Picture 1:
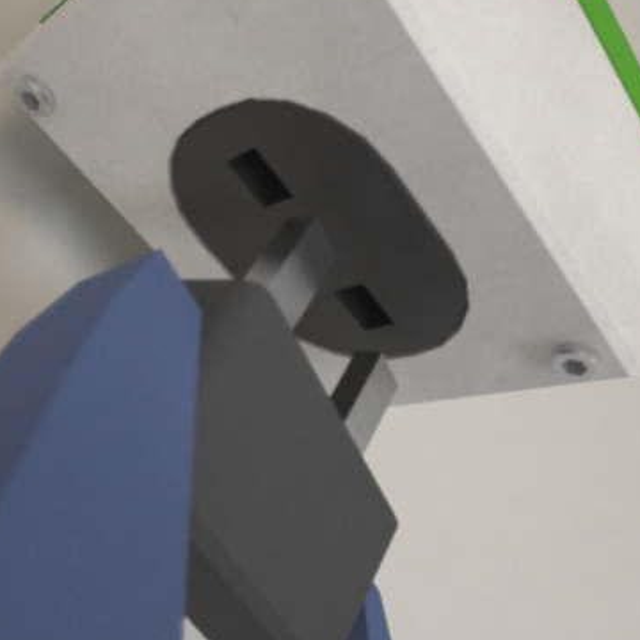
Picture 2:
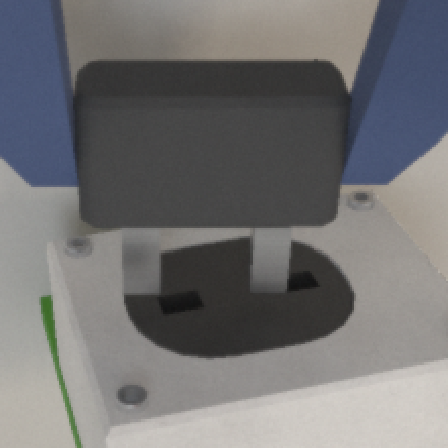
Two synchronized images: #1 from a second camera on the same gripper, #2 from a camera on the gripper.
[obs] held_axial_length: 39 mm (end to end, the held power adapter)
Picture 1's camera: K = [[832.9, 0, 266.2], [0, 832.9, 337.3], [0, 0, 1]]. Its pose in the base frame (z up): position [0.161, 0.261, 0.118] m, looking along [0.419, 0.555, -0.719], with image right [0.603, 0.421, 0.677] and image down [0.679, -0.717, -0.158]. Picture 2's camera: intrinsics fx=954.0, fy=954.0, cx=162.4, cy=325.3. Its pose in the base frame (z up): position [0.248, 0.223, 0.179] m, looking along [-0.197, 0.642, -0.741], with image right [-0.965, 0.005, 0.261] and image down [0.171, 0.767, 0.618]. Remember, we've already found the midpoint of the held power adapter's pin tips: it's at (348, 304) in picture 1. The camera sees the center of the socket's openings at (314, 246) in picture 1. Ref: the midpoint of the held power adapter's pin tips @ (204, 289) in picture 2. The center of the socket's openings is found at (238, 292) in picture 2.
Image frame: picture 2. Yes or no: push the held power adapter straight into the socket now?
No. Tilt the held power adapter's tail end 3° toward the viewer, pivoting on its leading end. Turn it 14° anticlockwise, as seen from its tail end. Move the held power adapter 6.1 mm to the right and 4.3 mm away from the viewer. Then slide it straight in.
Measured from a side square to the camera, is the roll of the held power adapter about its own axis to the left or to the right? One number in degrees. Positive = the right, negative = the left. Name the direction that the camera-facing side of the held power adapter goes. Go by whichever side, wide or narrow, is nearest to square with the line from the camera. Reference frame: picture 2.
+4
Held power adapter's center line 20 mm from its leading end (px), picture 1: (274, 430)
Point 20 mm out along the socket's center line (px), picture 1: (243, 366)
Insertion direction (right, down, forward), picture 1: [0.42, -0.72, 0.55]
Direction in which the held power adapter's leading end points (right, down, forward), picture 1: [0.46, -0.71, 0.53]
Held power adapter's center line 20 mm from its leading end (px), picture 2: (207, 188)
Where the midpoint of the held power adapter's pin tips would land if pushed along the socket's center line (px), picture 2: (203, 305)
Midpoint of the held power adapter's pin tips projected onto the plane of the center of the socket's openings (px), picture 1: (359, 283)
